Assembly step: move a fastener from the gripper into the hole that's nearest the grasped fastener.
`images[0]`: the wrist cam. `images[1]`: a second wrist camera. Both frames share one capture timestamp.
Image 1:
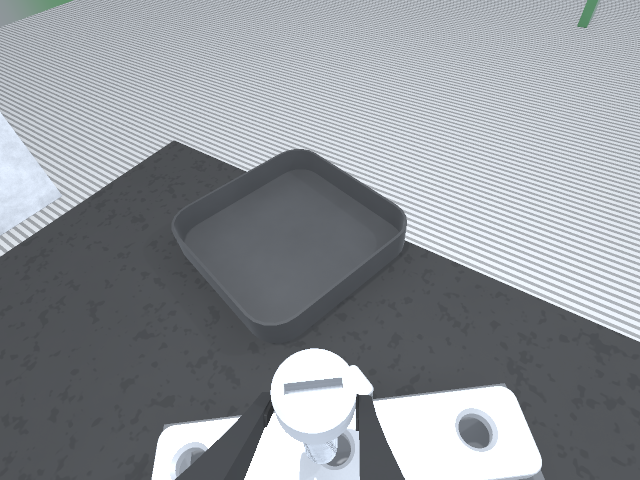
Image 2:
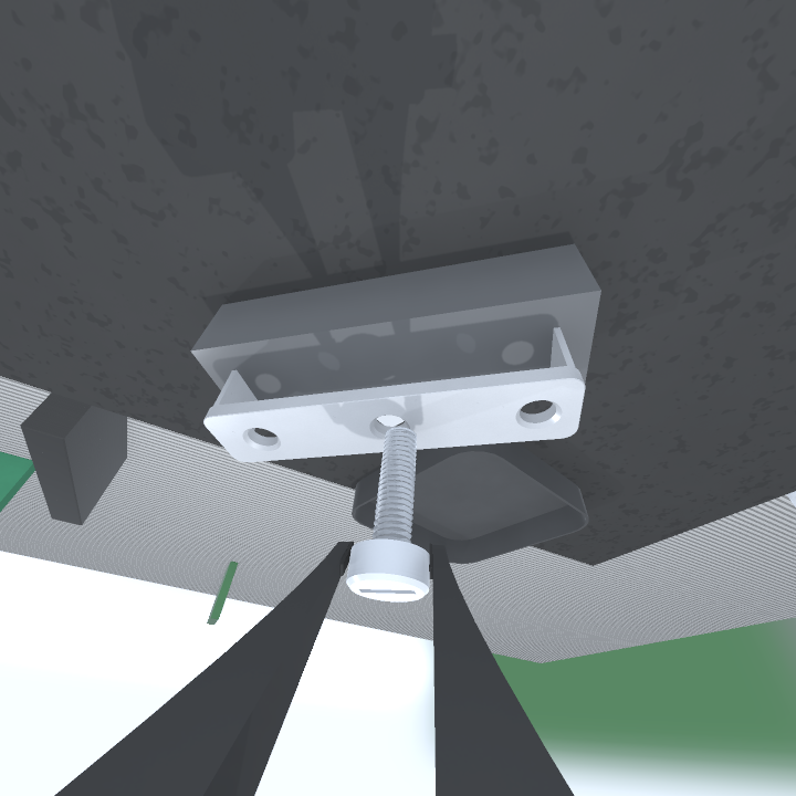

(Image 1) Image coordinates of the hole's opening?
(334, 446)
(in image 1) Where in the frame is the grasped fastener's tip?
(321, 446)
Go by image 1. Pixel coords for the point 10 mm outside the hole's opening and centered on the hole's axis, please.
(333, 441)
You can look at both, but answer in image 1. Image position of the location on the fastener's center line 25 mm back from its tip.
(318, 428)
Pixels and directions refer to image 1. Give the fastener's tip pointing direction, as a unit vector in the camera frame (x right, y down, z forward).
[0.04, 0.69, 0.73]
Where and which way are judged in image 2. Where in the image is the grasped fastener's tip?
(401, 435)
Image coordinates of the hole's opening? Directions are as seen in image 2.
(389, 428)
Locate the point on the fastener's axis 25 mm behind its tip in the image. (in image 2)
(396, 482)
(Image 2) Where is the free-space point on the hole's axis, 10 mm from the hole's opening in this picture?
(388, 444)
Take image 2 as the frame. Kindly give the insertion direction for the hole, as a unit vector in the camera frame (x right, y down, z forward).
[0.07, -0.72, 0.69]
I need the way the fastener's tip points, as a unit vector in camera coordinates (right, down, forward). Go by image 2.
[0.08, -0.74, 0.66]
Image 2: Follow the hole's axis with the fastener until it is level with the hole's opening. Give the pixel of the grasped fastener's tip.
(401, 426)
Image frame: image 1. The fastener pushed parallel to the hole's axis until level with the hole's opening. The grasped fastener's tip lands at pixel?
(321, 449)
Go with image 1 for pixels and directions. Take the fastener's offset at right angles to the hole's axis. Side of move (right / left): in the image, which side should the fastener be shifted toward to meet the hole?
Right
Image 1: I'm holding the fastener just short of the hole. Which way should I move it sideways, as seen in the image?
Right.
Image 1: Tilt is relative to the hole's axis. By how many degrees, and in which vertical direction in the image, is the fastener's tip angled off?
2° down
